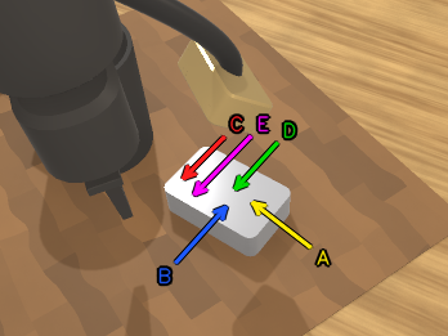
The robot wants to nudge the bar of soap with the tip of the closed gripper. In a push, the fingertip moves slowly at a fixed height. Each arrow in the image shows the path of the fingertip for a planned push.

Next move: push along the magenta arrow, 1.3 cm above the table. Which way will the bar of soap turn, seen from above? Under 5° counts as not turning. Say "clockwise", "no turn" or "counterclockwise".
counterclockwise
